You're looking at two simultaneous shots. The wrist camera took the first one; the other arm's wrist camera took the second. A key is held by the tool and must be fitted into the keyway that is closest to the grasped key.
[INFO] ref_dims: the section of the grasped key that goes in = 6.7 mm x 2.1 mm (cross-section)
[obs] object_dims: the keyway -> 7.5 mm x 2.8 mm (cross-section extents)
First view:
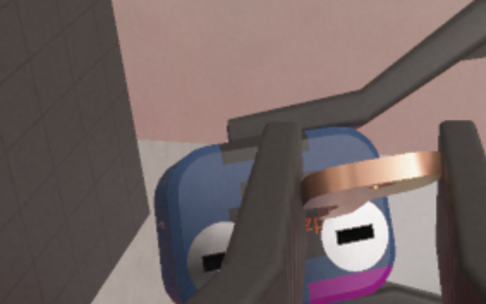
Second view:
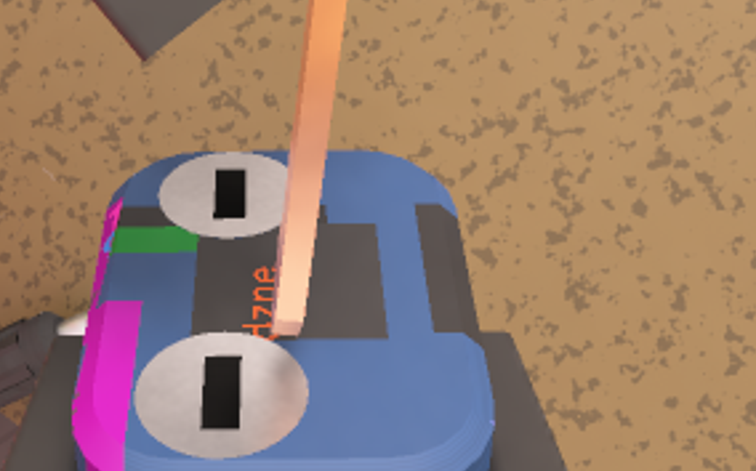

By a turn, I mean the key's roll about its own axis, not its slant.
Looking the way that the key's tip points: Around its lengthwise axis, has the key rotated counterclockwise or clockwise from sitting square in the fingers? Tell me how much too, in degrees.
counterclockwise, 10.6 degrees
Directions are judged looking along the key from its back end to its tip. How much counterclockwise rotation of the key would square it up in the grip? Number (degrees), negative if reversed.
-10.6
